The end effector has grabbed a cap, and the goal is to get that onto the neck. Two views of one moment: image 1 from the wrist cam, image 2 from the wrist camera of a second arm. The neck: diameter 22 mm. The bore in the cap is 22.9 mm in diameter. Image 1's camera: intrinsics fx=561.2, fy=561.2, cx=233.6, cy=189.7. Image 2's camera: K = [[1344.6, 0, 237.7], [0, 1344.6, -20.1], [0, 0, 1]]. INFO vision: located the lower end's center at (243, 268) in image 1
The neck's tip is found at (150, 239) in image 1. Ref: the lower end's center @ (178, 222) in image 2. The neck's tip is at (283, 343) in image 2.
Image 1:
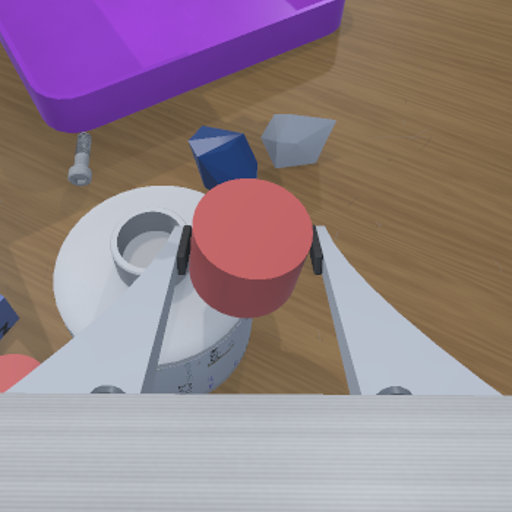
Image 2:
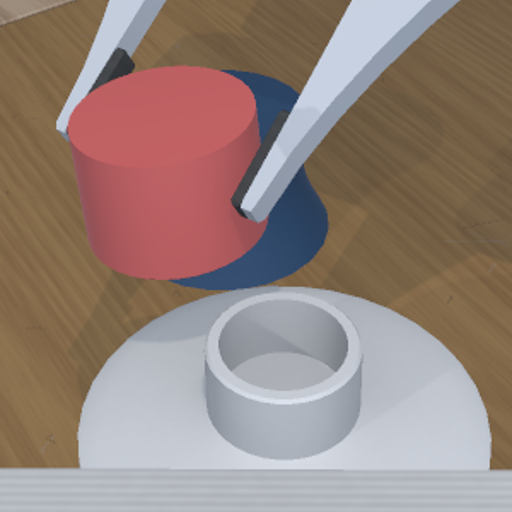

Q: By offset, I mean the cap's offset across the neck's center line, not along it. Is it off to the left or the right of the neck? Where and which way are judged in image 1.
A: right
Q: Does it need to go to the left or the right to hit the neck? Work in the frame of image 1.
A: left
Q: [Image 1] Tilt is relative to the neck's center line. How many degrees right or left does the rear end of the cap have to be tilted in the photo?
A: 5° left.
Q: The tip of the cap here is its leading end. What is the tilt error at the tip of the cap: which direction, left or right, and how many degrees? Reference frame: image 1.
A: Left, 5°
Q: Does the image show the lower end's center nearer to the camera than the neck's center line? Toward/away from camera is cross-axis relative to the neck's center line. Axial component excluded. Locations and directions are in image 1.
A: yes
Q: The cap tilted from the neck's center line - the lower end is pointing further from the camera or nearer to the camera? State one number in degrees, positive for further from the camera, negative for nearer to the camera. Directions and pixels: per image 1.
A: -1
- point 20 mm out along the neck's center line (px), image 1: (141, 196)
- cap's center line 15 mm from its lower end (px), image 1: (250, 236)
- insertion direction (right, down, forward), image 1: [-0.01, 0.59, 0.81]
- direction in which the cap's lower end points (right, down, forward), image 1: [-0.10, 0.61, 0.79]
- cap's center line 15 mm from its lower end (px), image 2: (165, 140)
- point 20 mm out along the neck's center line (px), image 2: (283, 227)
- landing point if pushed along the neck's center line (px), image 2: (179, 241)
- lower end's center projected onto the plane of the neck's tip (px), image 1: (242, 274)
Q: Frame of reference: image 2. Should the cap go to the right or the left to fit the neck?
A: It should go to the right.
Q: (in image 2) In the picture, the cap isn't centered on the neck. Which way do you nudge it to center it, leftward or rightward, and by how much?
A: Rightward, 14.8 mm
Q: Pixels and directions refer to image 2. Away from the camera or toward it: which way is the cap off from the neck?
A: away
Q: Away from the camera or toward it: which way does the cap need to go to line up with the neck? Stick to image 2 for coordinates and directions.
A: toward
